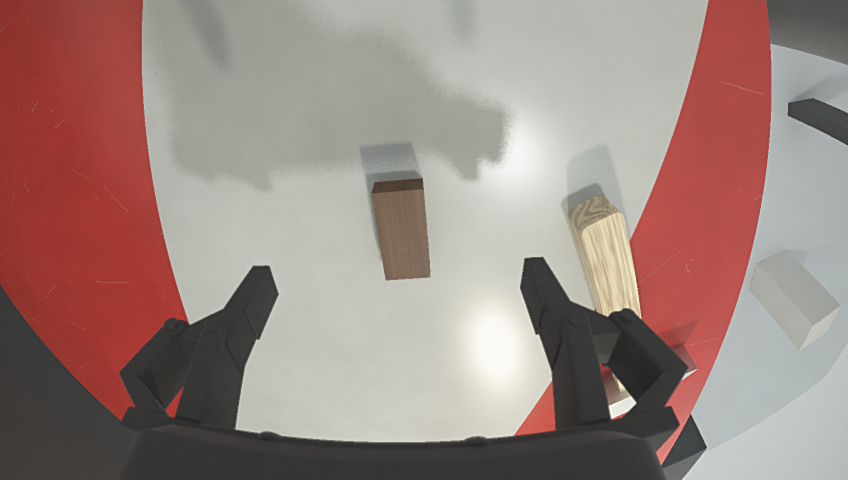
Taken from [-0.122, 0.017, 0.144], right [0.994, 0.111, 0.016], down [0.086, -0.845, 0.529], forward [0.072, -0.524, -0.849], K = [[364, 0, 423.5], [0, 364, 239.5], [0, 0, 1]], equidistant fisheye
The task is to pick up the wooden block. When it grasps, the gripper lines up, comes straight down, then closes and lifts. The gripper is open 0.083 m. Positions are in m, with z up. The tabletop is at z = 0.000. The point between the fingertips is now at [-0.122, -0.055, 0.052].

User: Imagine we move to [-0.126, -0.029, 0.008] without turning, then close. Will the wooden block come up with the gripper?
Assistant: No.

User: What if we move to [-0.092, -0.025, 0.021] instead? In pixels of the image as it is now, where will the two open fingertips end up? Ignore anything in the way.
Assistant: [372, 171] and [591, 168]

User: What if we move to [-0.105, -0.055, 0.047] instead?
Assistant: [323, 276] and [561, 268]

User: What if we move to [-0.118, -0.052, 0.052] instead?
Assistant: [283, 274] and [534, 266]

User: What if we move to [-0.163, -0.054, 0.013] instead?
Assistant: [218, 216] and [399, 206]

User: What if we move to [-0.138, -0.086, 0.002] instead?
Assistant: [283, 264] and [449, 260]

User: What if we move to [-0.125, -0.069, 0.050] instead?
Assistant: [273, 306] and [502, 302]

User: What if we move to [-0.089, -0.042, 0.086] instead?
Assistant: [352, 338] and [666, 315]
